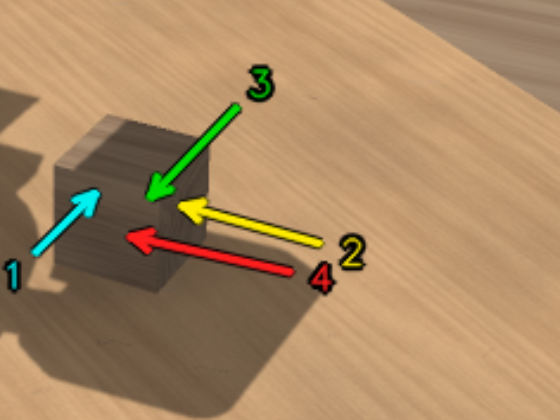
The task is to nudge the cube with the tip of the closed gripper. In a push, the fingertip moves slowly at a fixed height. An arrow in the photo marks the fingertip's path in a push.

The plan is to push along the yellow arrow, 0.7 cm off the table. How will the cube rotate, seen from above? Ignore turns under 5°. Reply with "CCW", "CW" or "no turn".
CCW
